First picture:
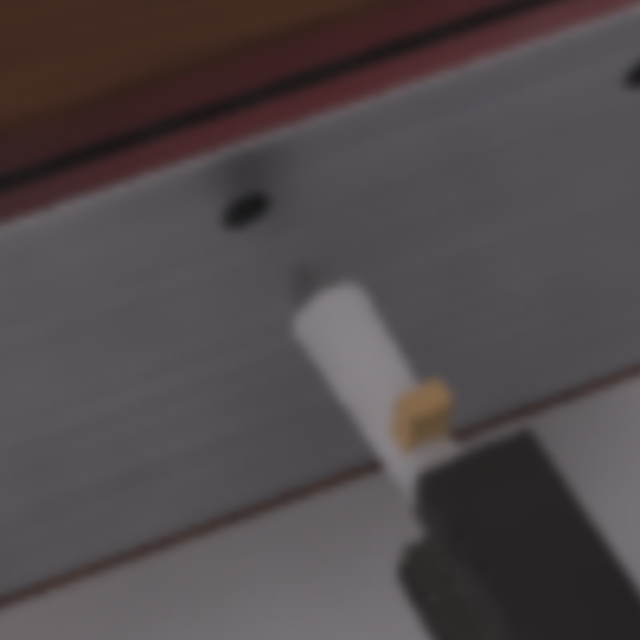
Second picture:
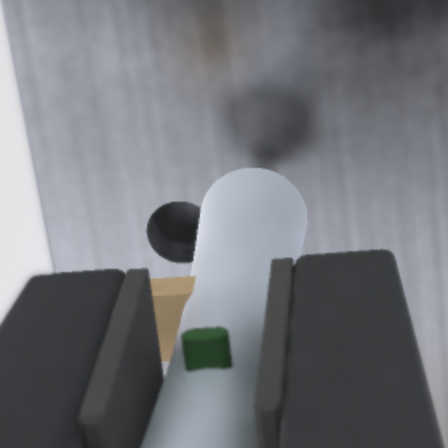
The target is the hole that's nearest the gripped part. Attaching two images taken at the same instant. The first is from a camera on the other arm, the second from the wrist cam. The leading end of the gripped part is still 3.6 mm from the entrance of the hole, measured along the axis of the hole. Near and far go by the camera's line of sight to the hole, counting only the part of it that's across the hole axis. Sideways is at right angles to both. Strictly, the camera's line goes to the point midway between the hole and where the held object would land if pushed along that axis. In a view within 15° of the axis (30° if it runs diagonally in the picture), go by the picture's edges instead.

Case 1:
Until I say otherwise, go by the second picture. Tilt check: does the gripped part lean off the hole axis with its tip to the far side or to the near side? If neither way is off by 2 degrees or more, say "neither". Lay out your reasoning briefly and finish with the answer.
If it were straight, the gripped part would be seen about 23° from end-on
It's seen about 20° from end-on
Its rear end leans 23 - 20 = 3° to the near side, so its tip points to the far side
Answer: far side

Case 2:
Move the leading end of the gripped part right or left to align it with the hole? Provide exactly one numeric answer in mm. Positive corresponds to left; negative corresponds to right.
5.2

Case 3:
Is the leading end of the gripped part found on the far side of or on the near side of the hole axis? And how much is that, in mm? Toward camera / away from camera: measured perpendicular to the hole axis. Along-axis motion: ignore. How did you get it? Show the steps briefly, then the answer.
The second picture: tip at [259, 190], hole at [181, 232]
The first picture: tip at [299, 265], hole at [245, 212]
Let g be the gap along the axis, d the offset away from the second picture's camera, and s the offset to the right in the second picture
s ≈ 5.2 mm
In the second picture it looks -4.6 mm out along the axis: 0.43 g + 0.9 d - 0.04 s = -4.6
In the first picture it looks 7.3 mm out along the axis: 0.85 g - 0.31 d + 0.42 s = 7.3
Solving: g = 3.6 mm, d = -6.6 mm
Answer: 6.6 mm to the near side

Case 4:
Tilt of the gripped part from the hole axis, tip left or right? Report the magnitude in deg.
1 degree right
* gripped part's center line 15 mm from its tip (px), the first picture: [372, 380]
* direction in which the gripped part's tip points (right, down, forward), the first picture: [-0.41, -0.77, 0.49]
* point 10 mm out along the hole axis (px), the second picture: [166, 288]
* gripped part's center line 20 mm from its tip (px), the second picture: [239, 292]
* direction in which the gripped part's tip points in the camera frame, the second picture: [-0.04, -0.38, 0.92]
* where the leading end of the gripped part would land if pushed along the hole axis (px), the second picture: [262, 173]
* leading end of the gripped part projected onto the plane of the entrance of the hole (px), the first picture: [284, 238]
